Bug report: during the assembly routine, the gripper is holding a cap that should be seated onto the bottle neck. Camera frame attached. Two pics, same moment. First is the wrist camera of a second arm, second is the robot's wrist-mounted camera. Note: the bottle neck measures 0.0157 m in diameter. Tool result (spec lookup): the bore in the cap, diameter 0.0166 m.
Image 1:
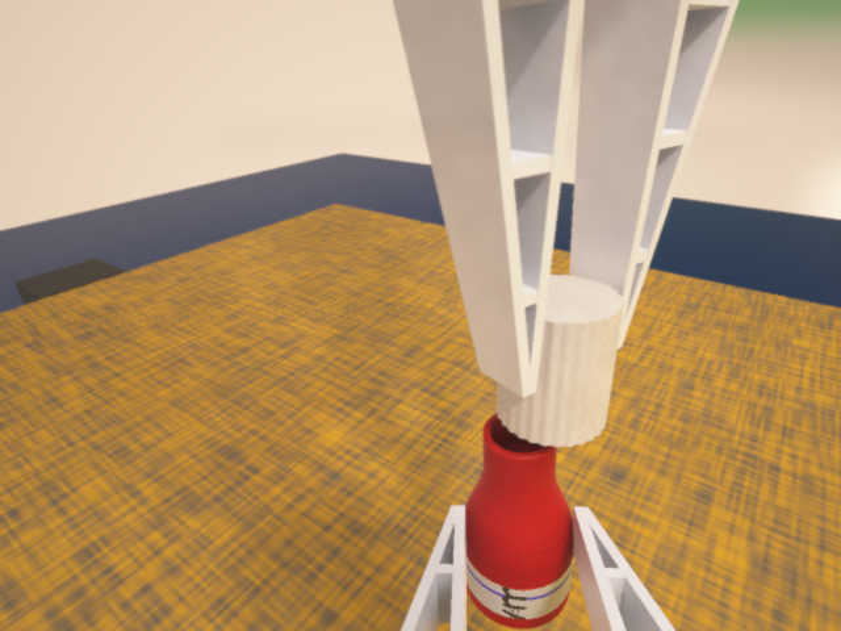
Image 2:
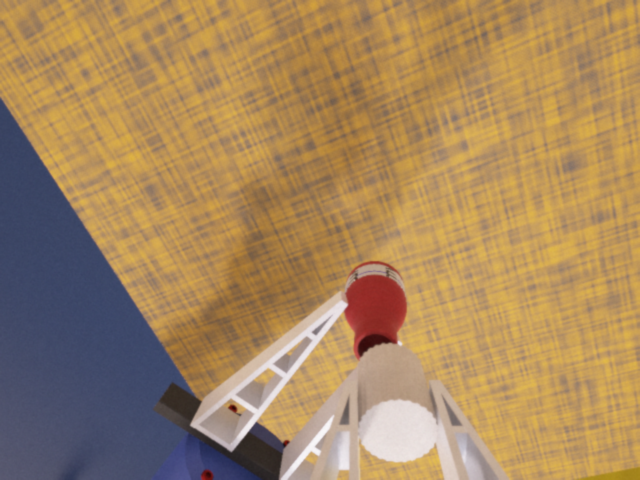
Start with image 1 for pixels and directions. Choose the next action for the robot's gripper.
Tilt the cap's back end 2° closer to the camera, pivoting on its leading end. Move the cap 6.0 mm left. Then push it straight on.
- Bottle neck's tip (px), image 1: (519, 431)
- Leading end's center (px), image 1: (550, 411)
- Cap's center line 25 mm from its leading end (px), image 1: (559, 300)
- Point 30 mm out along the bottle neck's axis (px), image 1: (522, 306)
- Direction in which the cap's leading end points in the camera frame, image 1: [0.04, 0.90, 0.44]
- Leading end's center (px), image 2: (389, 370)
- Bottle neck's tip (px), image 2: (375, 349)
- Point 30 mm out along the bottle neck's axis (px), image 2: (377, 415)
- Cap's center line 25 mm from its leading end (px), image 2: (397, 429)
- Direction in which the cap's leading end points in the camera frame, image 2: [0.08, -0.33, 0.94]
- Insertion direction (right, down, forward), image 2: [0.12, -0.34, 0.93]
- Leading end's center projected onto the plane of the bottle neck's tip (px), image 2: (388, 360)
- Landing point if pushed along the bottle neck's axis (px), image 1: (548, 432)
